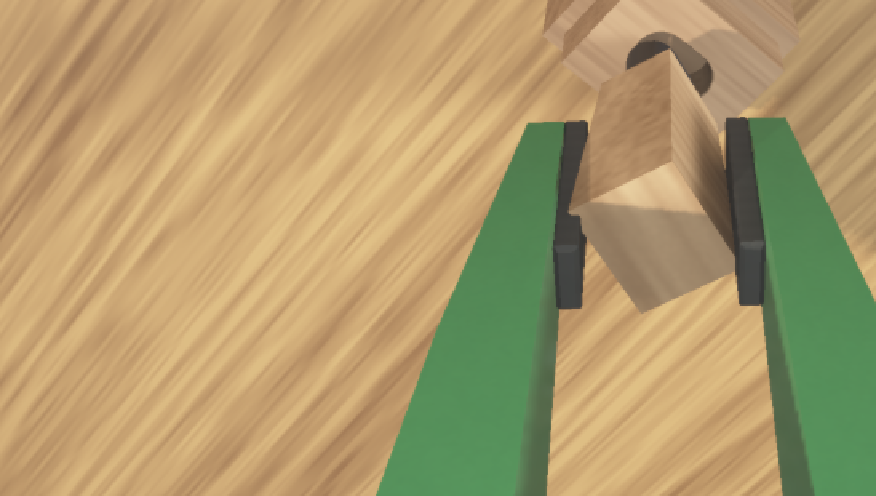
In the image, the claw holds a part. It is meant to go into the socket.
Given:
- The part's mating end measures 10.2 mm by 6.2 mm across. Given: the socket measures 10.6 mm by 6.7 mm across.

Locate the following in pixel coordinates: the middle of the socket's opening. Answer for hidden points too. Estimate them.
[673, 67]

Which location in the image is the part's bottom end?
[660, 74]

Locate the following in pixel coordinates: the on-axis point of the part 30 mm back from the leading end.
[657, 207]

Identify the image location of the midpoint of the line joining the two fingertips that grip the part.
[657, 146]

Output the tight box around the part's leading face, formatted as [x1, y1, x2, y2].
[627, 40, 692, 108]

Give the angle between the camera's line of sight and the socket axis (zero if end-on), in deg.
26 degrees

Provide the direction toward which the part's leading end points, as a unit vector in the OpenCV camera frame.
[0.01, -0.51, 0.86]

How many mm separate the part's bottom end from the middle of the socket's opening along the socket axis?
1 mm

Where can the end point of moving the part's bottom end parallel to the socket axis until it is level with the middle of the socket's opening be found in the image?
[660, 70]

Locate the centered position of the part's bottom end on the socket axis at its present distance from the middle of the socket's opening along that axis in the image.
[673, 71]

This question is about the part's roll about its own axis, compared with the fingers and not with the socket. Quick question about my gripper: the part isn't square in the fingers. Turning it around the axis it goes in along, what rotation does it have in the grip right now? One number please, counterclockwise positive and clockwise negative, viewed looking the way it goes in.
29°

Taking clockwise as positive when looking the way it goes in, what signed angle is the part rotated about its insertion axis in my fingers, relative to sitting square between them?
-29°

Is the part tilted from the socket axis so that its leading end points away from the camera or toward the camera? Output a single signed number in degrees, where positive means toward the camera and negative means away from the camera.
0

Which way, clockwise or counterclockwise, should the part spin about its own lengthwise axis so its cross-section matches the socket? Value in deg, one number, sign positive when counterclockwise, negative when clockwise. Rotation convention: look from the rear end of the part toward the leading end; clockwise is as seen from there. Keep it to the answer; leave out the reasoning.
19

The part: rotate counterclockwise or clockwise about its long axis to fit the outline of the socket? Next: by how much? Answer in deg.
Counterclockwise, 19 degrees

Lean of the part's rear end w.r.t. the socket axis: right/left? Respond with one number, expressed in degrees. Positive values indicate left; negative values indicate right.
1

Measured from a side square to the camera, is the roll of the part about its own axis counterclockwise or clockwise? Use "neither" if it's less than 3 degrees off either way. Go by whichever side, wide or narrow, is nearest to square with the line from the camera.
Counterclockwise

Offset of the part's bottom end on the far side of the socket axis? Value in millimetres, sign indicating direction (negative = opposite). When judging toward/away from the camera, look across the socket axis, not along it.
0
